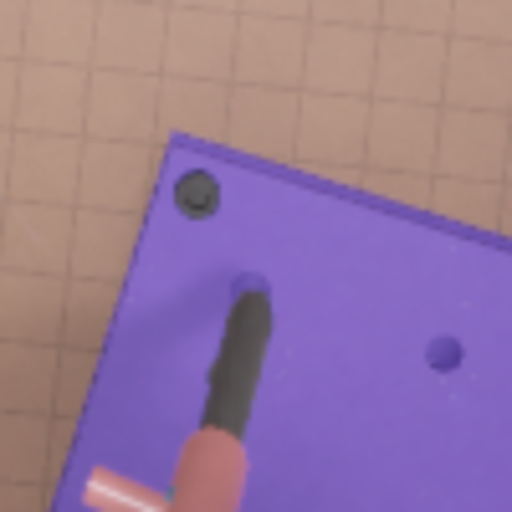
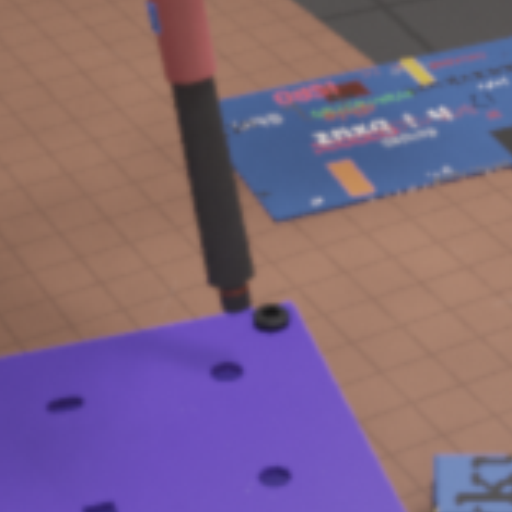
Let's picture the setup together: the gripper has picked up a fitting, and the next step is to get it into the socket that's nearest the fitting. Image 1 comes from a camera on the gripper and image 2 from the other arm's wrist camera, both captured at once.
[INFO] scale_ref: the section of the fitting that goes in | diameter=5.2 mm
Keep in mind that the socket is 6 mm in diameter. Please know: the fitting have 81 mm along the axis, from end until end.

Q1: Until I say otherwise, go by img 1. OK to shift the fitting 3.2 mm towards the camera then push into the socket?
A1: No. That move goes the wrong way. Tilt the fitting's rear end 11 degrees right, pivoting on its tip. Move the fitting 3.2 mm away from the camera. Then guide it straight in.
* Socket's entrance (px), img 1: x=250, y=291
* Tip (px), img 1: x=254, y=306
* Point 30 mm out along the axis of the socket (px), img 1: x=264, y=400
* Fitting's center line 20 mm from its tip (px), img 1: x=234, y=382
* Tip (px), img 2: x=237, y=307
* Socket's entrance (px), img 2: x=226, y=371
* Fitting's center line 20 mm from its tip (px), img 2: x=213, y=189
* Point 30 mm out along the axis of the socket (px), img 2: x=212, y=211
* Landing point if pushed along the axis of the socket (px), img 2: x=241, y=365
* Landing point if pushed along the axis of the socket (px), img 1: x=249, y=269
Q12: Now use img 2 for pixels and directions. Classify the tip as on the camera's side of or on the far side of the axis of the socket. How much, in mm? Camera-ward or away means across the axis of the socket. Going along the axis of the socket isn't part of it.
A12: 1.7 mm to the far side
